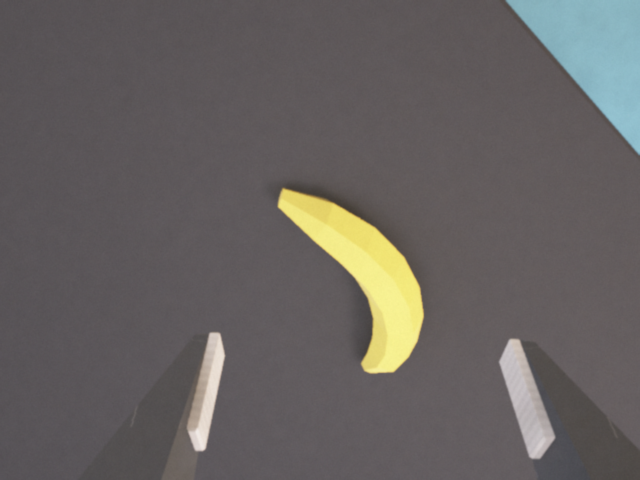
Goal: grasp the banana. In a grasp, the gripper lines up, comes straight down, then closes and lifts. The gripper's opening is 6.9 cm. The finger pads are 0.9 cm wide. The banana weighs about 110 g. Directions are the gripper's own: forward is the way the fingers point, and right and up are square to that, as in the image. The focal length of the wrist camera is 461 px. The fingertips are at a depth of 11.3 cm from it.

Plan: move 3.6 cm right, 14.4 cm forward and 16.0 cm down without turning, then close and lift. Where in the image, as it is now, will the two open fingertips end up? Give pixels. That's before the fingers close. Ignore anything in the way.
(339, 312) and (437, 314)

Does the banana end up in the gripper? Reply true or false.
true
